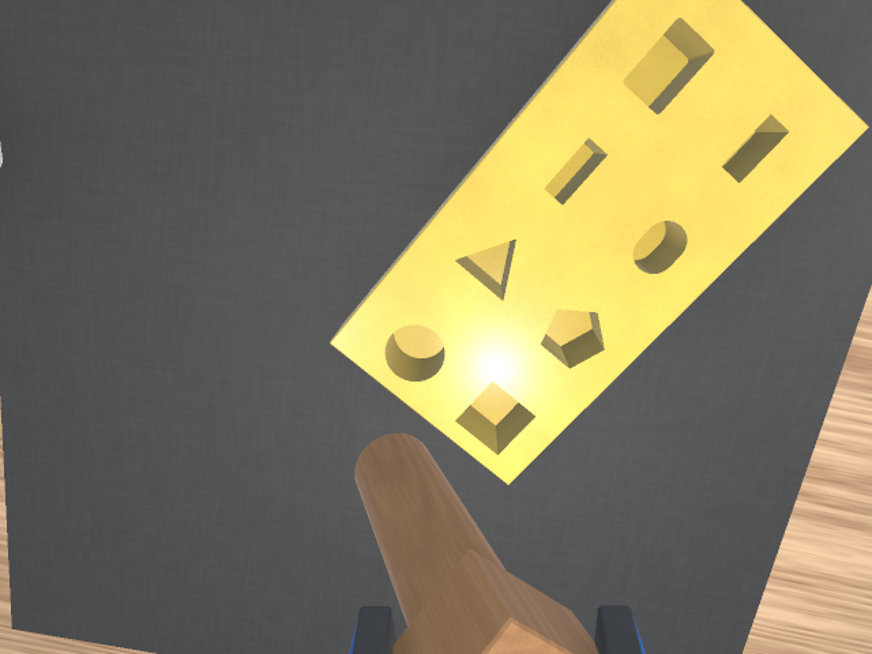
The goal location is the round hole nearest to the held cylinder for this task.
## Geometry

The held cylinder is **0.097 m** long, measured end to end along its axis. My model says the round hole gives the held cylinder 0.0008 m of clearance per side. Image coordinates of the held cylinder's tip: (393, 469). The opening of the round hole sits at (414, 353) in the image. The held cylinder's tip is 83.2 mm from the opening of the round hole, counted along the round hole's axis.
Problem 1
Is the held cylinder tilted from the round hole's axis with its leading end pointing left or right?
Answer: left

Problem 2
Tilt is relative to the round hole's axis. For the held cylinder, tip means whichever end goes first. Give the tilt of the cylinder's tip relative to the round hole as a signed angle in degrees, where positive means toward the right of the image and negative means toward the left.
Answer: -18°

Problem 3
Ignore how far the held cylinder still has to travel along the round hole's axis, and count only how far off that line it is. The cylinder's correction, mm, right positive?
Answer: -3.5 mm

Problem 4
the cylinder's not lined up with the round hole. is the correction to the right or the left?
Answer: to the left

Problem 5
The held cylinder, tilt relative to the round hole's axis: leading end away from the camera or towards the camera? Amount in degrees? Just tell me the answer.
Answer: away, 7°

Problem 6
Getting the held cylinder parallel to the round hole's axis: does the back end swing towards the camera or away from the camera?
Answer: away

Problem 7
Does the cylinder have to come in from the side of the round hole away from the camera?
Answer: Yes
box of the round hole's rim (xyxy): [384, 324, 444, 381]
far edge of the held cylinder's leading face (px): (385, 505)
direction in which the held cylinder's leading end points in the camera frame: [-0.28, -0.24, 0.93]
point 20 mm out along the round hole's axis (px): (410, 369)
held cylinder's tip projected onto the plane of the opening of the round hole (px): (417, 374)
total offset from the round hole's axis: 9.4 mm
